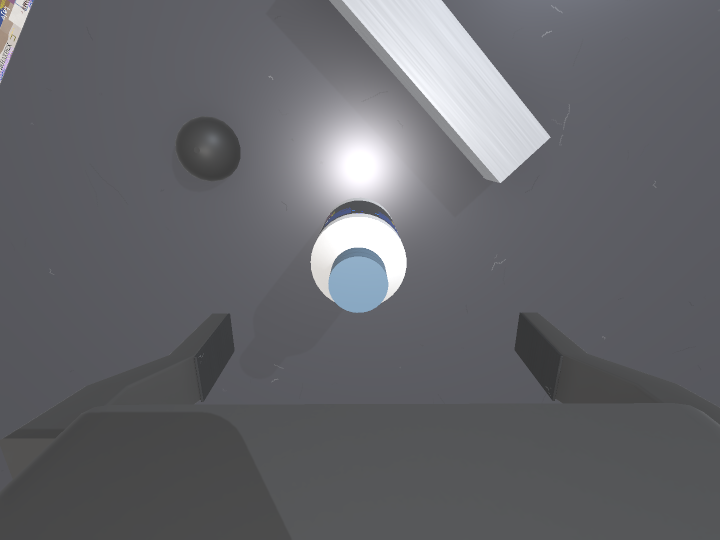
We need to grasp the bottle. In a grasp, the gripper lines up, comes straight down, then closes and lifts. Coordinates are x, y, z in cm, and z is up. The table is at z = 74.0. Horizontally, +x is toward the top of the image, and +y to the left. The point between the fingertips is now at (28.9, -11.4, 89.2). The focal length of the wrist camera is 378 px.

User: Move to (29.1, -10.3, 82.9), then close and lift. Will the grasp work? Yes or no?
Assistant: Yes

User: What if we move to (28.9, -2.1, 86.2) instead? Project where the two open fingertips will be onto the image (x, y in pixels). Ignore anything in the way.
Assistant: (39, 300) and (274, 299)

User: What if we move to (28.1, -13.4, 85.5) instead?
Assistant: (304, 312) and (527, 311)

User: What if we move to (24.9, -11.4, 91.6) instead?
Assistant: (221, 477) and (530, 477)

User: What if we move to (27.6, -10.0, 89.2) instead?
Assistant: (198, 365) and (474, 364)

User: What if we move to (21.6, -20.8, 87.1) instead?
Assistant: (463, 451) and (679, 450)

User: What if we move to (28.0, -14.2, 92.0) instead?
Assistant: (299, 405) and (645, 404)

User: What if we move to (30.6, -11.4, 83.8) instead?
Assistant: (264, 249) and (477, 248)
